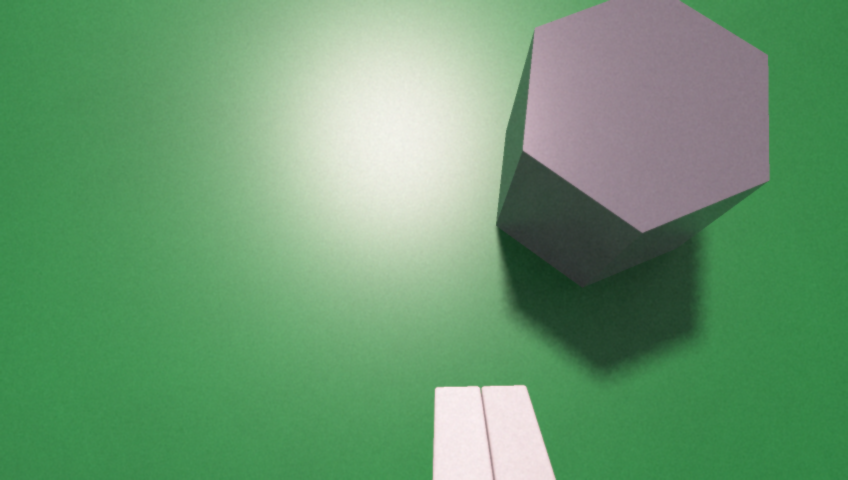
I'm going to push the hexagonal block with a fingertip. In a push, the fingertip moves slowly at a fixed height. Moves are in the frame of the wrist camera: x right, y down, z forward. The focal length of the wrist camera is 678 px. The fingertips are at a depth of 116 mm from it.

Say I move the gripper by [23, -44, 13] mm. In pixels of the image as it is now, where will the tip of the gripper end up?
[595, 185]

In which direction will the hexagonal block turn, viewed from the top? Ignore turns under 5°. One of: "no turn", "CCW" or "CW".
no turn
